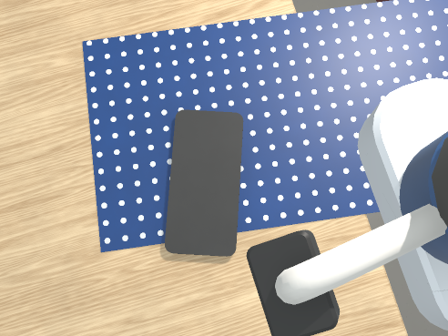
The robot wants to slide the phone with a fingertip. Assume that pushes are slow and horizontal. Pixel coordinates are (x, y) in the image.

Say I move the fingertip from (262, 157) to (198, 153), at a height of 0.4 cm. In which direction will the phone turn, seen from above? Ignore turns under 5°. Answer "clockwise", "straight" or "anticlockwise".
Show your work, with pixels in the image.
In the image, it goes mostly left.
The center of mass is at (205, 181).
The push's line passes above the center of mass.
Pushing left, above the center of mass, turns it counterclockwise.
Answer: anticlockwise
